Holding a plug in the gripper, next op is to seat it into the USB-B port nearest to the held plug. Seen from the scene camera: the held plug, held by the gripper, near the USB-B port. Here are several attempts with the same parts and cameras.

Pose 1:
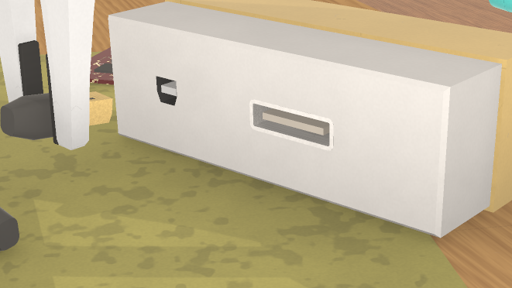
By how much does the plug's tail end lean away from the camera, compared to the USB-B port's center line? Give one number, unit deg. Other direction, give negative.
1
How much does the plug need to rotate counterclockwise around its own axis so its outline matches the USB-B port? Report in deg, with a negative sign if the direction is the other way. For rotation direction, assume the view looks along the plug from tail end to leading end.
3
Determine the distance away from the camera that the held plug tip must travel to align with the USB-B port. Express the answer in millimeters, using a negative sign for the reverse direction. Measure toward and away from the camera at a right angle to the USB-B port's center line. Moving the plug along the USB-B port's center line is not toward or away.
-1.1
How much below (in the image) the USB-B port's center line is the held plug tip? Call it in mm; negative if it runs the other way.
-1.1
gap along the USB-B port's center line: 22.6 mm

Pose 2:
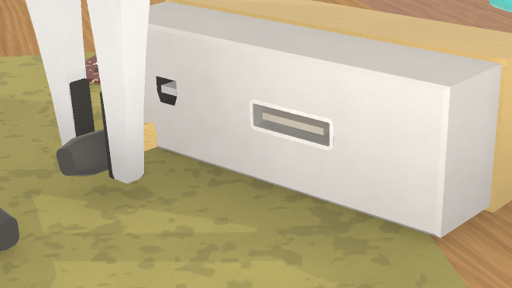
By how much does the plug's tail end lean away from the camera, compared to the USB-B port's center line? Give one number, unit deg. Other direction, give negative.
-3
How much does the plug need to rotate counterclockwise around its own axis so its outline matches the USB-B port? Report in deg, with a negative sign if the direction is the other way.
-18
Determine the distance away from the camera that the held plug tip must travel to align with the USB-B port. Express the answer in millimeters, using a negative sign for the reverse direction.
0.1
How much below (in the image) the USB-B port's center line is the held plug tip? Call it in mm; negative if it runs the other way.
10.4
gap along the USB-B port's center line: 12.3 mm

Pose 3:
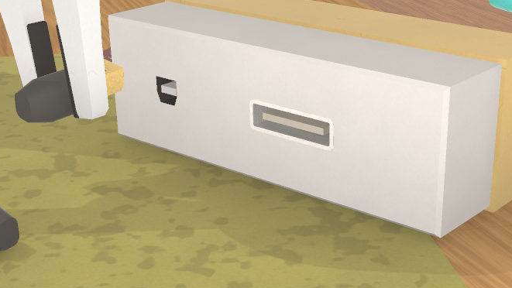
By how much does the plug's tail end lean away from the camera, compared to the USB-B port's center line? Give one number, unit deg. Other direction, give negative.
3
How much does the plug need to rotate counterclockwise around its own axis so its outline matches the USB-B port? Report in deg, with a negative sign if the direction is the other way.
8
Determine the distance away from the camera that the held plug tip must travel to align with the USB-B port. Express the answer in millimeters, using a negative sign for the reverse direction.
3.4
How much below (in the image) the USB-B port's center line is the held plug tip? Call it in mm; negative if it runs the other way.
-8.6
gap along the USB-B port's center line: 18.9 mm

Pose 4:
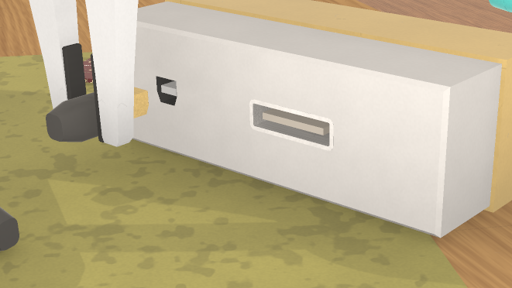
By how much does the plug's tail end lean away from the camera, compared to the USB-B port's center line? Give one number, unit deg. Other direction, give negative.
0
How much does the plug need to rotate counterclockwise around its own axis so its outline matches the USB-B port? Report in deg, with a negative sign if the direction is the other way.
0
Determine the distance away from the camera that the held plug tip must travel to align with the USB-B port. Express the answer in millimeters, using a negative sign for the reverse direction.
0.0
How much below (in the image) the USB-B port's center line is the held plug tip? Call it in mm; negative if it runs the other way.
0.0
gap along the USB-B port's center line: 10.7 mm

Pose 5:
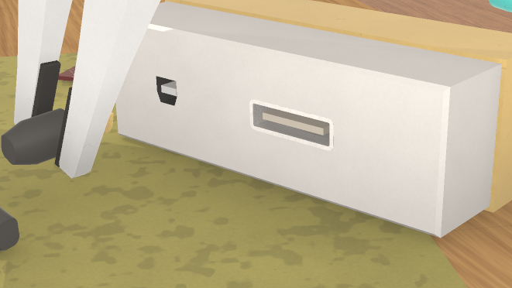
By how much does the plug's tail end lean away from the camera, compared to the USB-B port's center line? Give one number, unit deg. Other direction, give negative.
7
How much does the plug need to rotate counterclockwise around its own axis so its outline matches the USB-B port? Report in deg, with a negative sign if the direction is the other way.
20
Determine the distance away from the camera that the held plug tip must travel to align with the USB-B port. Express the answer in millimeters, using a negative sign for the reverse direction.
-0.5
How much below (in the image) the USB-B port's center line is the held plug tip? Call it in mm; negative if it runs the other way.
1.3
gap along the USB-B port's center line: 23.7 mm

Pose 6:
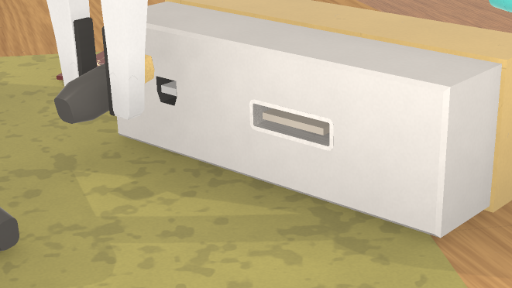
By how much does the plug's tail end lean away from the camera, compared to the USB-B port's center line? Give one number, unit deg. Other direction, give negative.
5
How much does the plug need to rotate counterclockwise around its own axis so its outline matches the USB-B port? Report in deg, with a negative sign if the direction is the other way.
0
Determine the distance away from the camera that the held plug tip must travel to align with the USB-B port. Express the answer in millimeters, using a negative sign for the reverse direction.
2.4
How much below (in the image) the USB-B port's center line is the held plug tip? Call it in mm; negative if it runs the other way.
-9.2
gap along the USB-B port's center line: 6.7 mm

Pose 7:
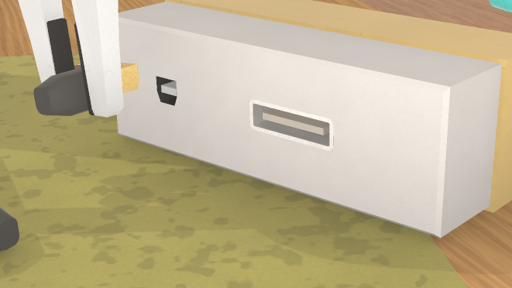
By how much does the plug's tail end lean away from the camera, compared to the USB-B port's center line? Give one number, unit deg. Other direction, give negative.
0
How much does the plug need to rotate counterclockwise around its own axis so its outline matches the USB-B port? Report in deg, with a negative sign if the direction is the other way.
-6
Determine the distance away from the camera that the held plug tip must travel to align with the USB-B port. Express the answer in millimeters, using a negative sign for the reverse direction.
2.1
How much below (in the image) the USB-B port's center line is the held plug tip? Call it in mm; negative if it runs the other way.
-7.4
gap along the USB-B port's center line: 12.8 mm

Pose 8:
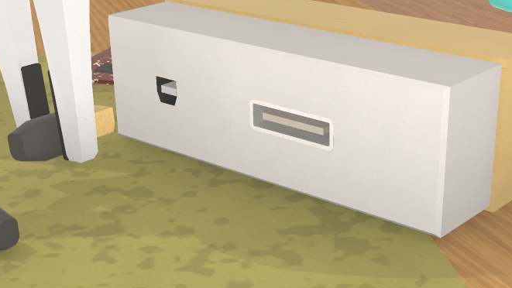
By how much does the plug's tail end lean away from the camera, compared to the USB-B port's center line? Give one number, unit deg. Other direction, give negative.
0
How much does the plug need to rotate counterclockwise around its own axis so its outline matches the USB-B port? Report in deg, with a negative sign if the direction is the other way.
-6
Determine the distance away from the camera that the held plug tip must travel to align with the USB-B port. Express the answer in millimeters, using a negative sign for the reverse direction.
-4.4
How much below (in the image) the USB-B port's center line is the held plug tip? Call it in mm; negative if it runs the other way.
1.9
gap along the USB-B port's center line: 20.9 mm
